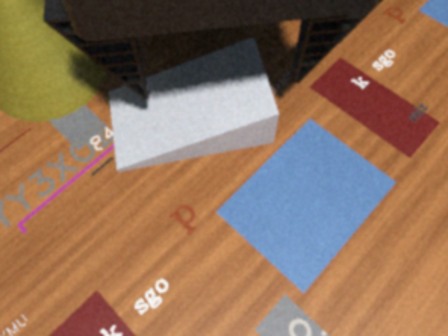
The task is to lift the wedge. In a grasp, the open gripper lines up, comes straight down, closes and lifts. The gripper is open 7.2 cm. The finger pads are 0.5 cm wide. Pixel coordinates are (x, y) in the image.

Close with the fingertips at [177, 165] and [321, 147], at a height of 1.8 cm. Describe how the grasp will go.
The fingers miss it, and close on air.
